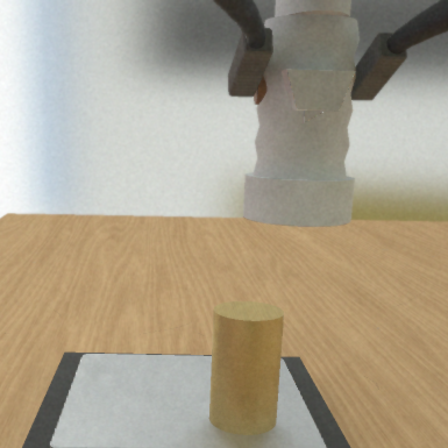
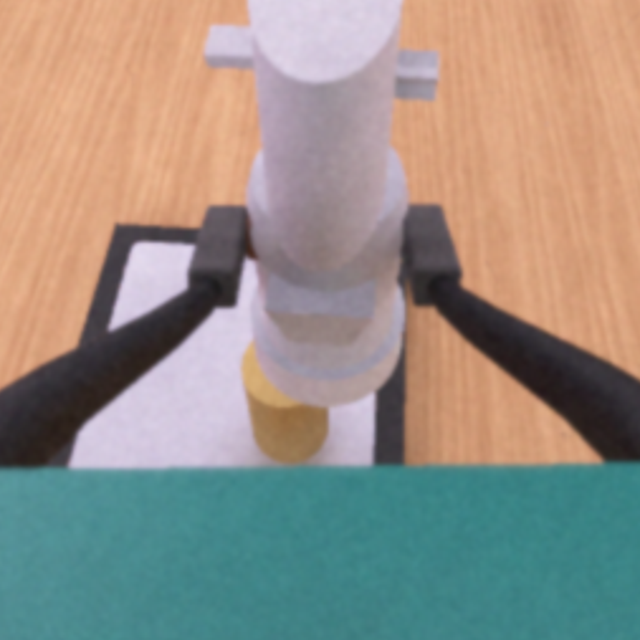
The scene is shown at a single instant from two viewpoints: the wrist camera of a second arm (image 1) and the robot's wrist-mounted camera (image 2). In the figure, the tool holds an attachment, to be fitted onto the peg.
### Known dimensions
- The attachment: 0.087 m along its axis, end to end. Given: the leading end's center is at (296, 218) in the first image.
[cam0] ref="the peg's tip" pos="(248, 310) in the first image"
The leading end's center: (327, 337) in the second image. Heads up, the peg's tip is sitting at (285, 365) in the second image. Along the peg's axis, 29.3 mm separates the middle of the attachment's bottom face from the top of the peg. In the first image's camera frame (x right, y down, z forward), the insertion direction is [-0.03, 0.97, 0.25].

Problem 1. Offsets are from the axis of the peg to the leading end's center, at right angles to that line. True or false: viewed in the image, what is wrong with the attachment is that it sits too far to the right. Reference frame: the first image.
True
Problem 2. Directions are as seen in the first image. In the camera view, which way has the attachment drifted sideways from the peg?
To the right
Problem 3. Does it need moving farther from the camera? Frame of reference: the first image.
Yes.
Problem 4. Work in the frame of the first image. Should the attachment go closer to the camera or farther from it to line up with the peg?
Farther
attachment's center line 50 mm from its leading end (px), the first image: (310, 27)
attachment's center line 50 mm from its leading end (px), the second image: (327, 180)
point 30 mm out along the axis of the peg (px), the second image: (279, 299)
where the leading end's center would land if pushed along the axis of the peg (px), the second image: (327, 398)
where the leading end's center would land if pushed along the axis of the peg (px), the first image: (288, 318)
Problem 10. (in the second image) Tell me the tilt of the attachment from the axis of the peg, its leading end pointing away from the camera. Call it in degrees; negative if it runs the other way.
0
